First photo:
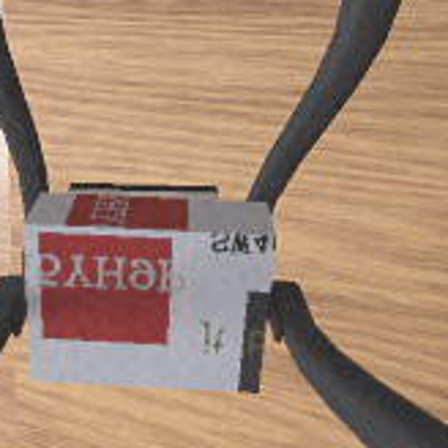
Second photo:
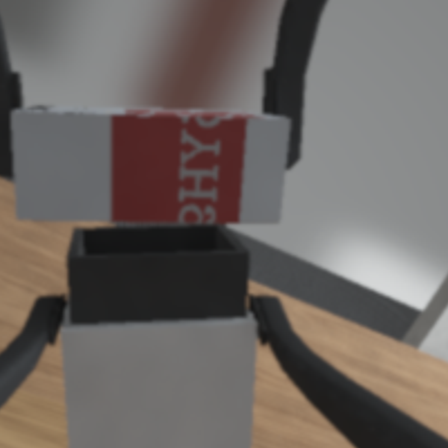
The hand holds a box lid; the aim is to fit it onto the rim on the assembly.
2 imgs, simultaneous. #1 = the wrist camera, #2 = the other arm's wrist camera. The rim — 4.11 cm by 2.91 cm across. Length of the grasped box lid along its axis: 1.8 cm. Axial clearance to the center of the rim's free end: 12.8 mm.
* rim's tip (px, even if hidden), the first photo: (137, 325)
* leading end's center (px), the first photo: (151, 271)
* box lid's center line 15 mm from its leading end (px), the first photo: (147, 304)
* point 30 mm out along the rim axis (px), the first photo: (132, 398)
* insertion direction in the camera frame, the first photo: [0.01, -0.41, 0.91]
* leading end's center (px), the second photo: (145, 204)
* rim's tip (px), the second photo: (154, 238)
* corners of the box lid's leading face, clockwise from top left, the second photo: (40, 188), (239, 191), (280, 224), (16, 221)
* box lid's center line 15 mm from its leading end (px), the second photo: (147, 128)
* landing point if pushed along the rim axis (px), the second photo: (146, 264)
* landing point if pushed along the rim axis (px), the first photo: (152, 247)
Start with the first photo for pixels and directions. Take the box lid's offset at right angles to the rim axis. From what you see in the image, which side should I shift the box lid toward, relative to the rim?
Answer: The left
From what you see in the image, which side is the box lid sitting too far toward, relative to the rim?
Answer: The right
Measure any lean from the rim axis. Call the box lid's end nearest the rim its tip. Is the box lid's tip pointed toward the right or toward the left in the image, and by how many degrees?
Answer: Toward the right, 2.2°
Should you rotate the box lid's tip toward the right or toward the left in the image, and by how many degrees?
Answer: Toward the left, 2.2°
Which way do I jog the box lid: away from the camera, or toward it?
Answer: away
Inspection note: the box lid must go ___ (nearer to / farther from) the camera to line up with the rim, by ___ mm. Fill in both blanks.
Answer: Farther from, 20.9 mm
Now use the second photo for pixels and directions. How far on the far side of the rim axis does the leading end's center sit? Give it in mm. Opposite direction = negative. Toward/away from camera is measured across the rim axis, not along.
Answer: -21.0
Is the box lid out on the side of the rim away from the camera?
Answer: No
